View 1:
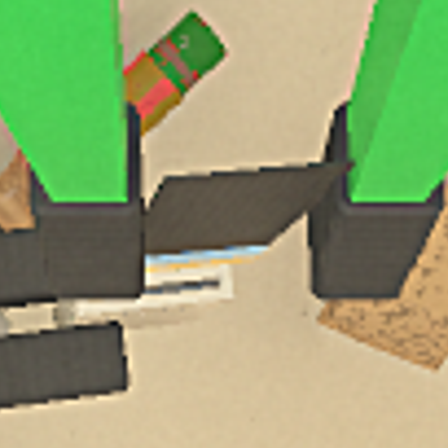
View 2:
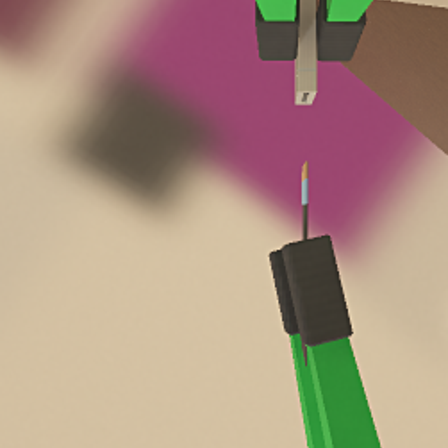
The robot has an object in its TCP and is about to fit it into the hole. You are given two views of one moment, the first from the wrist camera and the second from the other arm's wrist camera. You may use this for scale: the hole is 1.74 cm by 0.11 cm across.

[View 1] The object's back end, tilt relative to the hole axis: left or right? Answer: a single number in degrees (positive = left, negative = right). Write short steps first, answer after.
Tip at [180, 266]
30 mm back along its center line: [228, 212]
If it were straight, that would be at [248, 209]
The difference has a component of 19.4 px left
At about 10.39 px/mm, that's 19.4 / 10.39 = 1.9 mm
Its back end leans asin(1.9 / 30) = 4° that way, so its tip points right
Answer: 4
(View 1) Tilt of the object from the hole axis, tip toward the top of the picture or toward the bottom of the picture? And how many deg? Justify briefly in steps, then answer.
Tip at [180, 266]
30 mm back along its center line: [228, 212]
If it were straight, that would be at [248, 209]
The difference has a component of 4.1 px toward the bottom of the picture
At about 10.81 px/mm, that's 4.1 / 10.81 = 0.4 mm
Its back end leans asin(0.4 / 30) = 1° that way, so its tip points toward the top of the picture
Answer: Up, 1°
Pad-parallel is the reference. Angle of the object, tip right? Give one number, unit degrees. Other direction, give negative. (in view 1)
-8
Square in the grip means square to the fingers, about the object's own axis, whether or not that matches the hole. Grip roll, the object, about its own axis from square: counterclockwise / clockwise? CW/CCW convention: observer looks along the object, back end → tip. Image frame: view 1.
Counterclockwise
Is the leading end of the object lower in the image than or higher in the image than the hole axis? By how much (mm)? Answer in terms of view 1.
Lower, 0.1 mm
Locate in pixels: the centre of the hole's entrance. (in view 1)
[154, 289]
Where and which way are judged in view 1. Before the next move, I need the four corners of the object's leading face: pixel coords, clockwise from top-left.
[111, 271], [248, 257], [248, 261], [111, 275]
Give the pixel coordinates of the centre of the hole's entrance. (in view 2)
[305, 98]
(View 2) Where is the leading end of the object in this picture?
[304, 164]
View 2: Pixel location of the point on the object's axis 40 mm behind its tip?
[304, 328]
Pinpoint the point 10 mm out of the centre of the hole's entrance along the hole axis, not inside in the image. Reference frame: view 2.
[305, 137]
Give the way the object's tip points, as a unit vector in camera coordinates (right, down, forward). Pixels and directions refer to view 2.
[0.00, -0.99, 0.11]
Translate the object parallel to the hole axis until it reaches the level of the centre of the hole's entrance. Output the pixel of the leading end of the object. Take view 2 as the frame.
[305, 98]
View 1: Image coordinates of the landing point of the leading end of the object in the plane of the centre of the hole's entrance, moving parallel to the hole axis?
[153, 289]
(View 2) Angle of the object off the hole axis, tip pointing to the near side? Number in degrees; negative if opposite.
-4
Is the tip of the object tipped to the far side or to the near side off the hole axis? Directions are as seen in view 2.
Far side
